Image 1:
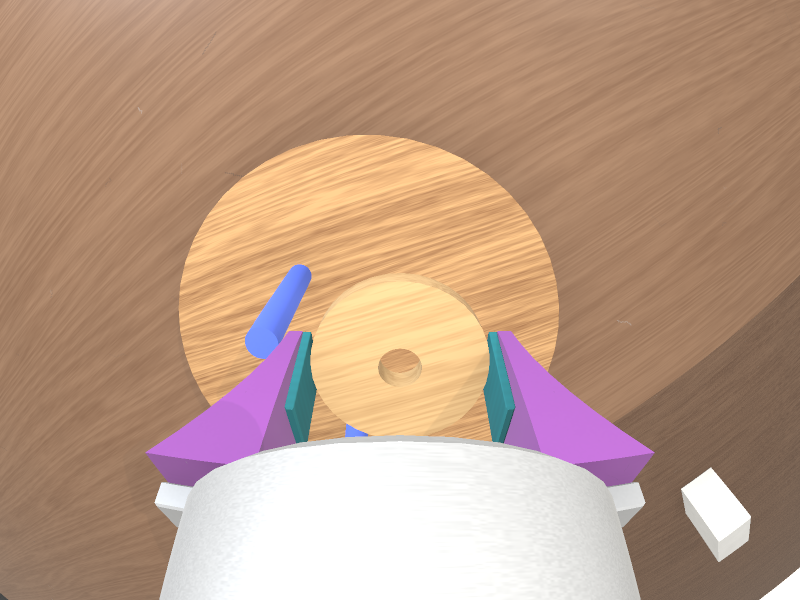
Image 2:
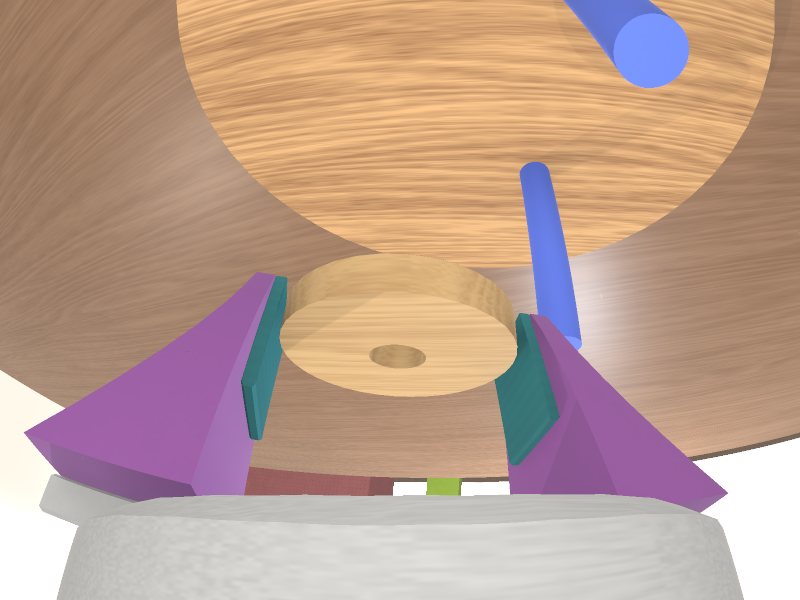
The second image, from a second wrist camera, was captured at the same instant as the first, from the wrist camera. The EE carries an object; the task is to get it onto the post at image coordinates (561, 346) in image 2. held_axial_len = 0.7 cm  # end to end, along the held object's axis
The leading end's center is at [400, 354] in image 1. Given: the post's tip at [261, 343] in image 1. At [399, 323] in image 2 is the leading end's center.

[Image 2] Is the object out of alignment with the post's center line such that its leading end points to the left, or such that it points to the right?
Left
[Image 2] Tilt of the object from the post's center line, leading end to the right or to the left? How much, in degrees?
Left, 2°
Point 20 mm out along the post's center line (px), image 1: [241, 380]
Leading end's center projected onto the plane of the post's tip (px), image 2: [401, 311]
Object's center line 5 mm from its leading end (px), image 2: [398, 345]
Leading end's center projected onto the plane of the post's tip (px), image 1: [399, 349]
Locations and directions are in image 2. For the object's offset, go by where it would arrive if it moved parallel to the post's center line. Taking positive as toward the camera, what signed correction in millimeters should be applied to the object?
-16.5 mm
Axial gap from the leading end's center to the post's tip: 2.9 mm
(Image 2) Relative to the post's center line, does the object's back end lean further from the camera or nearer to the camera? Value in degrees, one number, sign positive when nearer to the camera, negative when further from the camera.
-2
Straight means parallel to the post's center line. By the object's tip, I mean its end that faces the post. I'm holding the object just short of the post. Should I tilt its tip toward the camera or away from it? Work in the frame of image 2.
Away from the camera.
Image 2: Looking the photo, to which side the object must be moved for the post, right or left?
Right
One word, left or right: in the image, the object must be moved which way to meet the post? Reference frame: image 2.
right
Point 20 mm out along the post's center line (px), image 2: [568, 428]
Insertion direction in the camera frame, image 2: [0.10, -0.83, 0.56]
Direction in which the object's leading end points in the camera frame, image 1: [0.00, -0.34, 0.94]
